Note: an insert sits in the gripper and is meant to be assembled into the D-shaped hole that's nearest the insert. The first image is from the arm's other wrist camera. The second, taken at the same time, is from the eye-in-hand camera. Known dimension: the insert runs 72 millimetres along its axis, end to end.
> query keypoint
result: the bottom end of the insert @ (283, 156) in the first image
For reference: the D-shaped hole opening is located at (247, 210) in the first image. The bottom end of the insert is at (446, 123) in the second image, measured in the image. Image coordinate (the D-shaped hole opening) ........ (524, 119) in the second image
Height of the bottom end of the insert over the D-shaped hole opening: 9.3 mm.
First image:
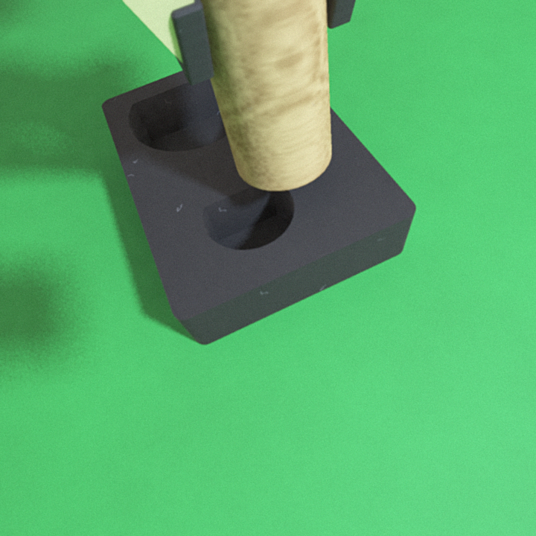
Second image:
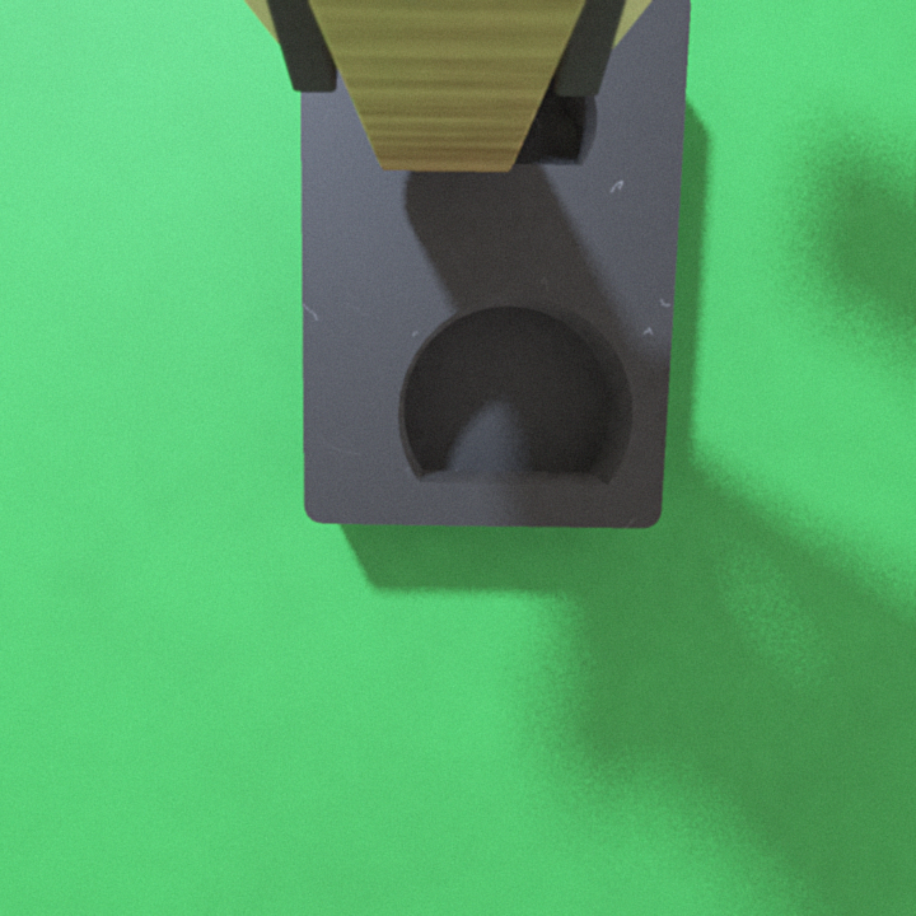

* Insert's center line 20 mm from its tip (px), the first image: (271, 84)
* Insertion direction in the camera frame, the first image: [0.13, 0.49, 0.86]
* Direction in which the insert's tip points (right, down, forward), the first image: [0.16, 0.56, 0.82]
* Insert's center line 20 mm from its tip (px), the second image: (446, 80)
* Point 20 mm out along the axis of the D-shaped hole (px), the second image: (541, 66)
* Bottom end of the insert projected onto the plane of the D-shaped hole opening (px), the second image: (446, 144)
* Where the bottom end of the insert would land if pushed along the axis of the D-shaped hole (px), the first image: (286, 180)
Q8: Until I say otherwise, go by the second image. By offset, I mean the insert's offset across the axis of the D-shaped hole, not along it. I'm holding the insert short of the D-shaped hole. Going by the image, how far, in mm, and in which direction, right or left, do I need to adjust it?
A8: 13 mm, right
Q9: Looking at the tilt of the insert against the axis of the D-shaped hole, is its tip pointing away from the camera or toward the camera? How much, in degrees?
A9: 5° away
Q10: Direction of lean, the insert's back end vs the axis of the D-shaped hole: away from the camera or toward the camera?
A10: Toward
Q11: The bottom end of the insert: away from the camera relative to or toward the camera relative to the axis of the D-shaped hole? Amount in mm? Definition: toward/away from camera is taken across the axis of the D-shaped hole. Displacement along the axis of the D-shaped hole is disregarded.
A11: 6 mm toward
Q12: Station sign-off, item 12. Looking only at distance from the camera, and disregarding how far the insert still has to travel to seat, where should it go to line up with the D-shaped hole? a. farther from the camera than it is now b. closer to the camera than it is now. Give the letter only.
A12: a
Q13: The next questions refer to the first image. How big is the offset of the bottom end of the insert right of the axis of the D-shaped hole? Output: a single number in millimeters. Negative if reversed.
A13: +12
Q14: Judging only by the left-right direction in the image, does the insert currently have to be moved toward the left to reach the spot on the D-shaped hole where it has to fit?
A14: Yes
